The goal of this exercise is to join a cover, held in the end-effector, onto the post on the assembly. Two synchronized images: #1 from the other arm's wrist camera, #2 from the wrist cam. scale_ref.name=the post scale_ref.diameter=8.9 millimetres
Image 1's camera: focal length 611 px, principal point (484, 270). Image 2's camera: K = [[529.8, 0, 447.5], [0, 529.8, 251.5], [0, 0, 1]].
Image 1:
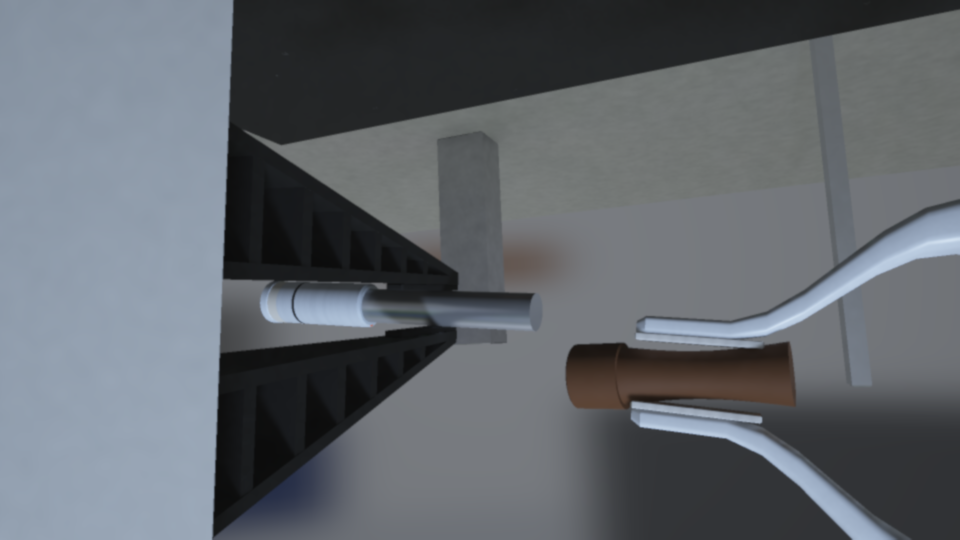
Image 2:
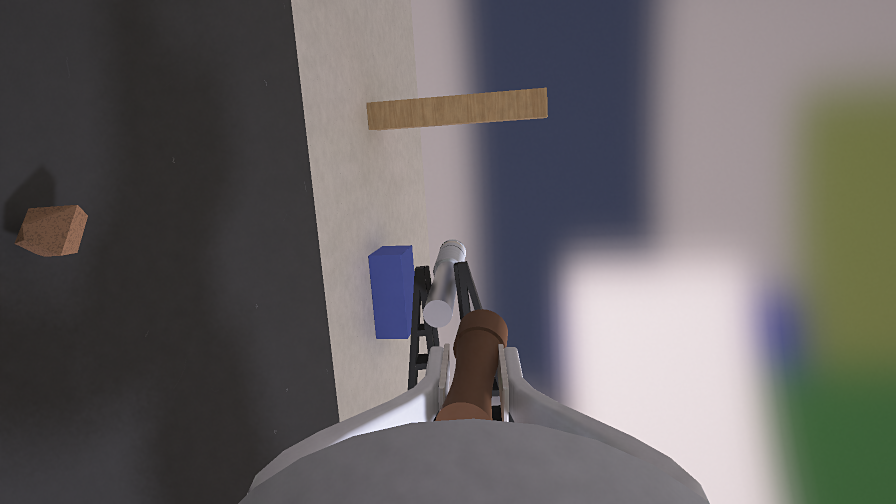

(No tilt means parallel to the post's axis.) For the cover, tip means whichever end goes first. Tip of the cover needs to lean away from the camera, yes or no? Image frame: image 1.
No
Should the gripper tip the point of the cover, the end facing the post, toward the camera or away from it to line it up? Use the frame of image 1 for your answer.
Toward the camera
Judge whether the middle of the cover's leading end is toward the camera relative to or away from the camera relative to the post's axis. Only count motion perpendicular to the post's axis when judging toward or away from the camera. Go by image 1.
Toward
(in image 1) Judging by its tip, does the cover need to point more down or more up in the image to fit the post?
up
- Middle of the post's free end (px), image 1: (536, 312)
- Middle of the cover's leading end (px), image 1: (577, 376)
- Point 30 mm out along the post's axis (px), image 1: (669, 317)
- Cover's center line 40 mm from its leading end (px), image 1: (776, 374)
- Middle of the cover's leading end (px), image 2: (483, 331)
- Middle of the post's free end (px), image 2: (437, 313)
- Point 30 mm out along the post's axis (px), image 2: (427, 356)
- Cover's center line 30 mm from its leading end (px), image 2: (470, 392)
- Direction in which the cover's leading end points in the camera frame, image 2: [0.16, -0.33, 0.93]
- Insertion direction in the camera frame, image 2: [0.07, -0.24, 0.97]
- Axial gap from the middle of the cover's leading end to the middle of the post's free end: 10.8 mm
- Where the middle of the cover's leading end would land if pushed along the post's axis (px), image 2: (483, 317)
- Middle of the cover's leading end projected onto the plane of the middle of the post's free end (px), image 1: (531, 372)
